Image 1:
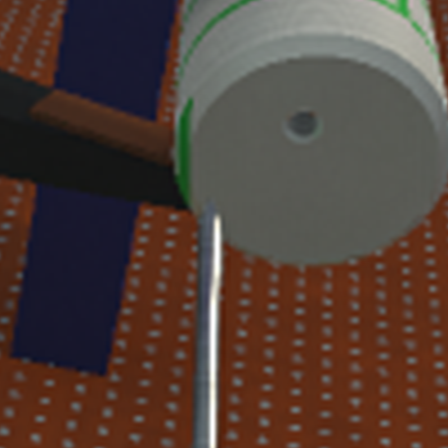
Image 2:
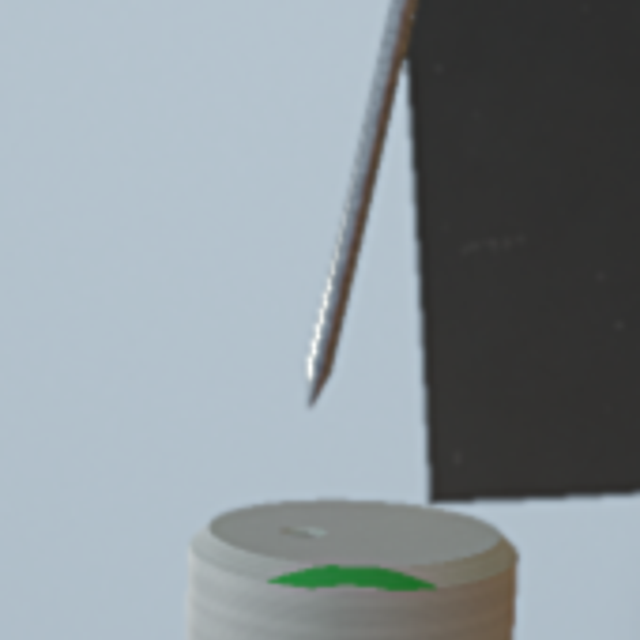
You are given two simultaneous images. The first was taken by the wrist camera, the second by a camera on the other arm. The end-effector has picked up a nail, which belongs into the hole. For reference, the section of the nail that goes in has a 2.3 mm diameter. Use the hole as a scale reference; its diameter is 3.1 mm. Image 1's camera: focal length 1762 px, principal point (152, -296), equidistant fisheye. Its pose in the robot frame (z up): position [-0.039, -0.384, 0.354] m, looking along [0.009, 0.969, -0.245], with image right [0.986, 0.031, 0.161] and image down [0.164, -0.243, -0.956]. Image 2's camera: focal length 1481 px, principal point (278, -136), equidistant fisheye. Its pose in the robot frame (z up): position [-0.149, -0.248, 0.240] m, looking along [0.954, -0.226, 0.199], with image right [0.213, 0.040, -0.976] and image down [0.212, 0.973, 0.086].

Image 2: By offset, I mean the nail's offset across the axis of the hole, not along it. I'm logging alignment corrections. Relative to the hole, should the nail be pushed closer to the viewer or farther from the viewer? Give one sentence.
It should be pushed farther from the viewer.
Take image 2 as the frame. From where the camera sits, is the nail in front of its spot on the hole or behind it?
in front
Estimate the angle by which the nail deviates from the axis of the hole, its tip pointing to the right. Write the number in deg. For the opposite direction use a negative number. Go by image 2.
-11
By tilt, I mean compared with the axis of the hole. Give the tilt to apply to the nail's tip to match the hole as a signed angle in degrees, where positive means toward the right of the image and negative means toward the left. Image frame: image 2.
+11°
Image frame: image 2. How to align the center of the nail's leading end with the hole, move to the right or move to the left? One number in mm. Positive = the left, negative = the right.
0.1
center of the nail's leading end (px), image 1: (210, 199)
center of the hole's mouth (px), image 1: (303, 126)
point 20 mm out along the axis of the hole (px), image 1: (309, 235)
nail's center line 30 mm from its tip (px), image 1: (204, 436)
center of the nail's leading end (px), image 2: (309, 408)
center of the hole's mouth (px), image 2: (303, 531)
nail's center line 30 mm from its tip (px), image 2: (387, 70)
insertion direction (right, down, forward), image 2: [-0.04, 0.98, -0.21]
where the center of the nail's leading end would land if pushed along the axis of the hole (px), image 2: (303, 557)
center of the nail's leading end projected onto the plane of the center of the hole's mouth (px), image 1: (212, 128)
